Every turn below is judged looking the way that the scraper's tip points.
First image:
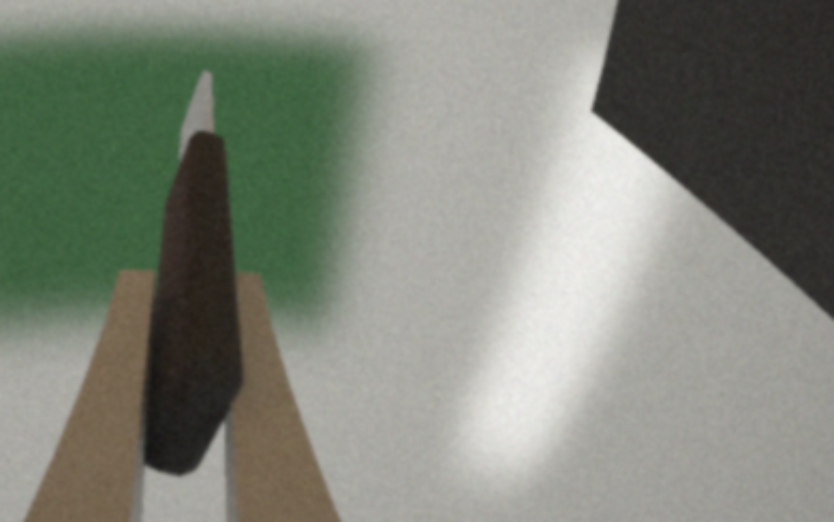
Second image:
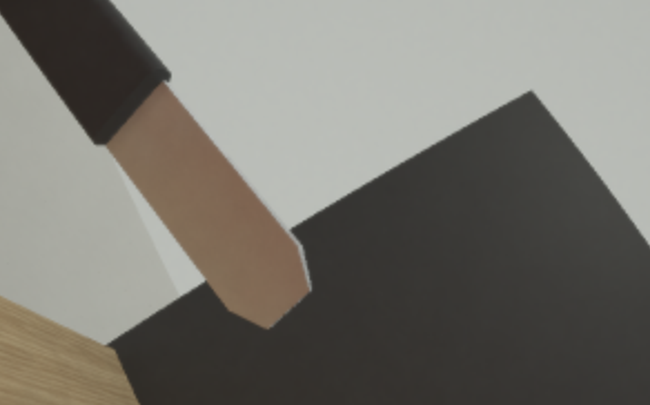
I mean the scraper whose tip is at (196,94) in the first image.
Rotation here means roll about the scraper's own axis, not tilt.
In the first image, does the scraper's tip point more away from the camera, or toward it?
Away

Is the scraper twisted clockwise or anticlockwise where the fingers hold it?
Clockwise
